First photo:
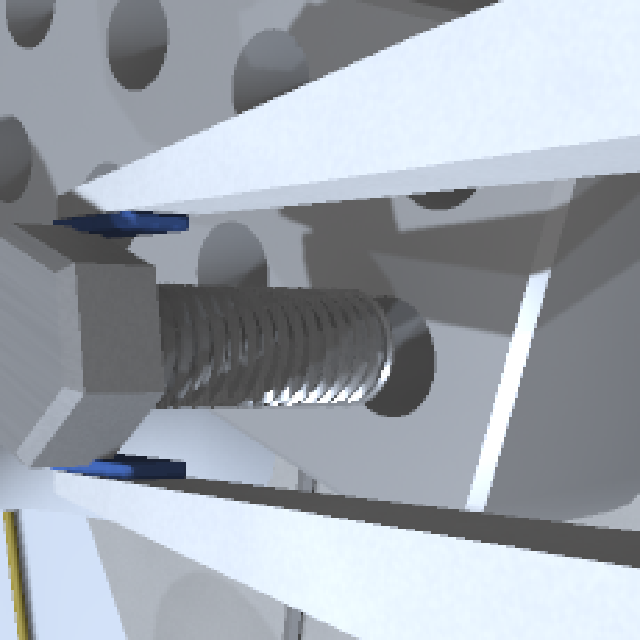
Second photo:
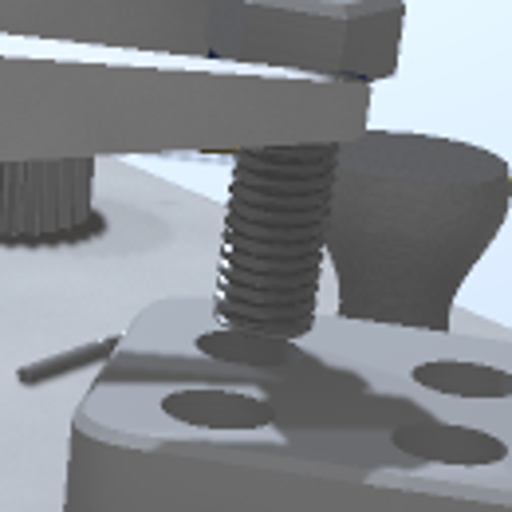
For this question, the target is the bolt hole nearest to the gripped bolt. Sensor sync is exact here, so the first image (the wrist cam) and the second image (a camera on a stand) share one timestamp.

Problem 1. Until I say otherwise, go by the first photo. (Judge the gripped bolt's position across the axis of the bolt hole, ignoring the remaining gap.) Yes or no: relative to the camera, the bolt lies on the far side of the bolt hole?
Yes
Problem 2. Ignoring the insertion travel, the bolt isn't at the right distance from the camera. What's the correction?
Bring it closer to the camera.
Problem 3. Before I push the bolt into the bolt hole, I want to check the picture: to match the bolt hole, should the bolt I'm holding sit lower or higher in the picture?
lower
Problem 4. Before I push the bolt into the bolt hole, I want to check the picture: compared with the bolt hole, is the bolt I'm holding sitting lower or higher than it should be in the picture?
higher
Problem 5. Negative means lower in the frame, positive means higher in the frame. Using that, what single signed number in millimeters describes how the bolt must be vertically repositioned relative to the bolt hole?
-2 mm
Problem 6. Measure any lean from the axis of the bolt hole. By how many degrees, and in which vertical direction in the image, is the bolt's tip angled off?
5.0° down
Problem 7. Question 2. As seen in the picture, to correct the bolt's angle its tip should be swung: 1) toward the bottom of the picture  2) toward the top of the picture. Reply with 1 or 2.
2
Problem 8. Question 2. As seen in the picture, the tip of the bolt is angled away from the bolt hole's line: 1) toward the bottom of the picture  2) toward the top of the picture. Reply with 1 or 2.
1
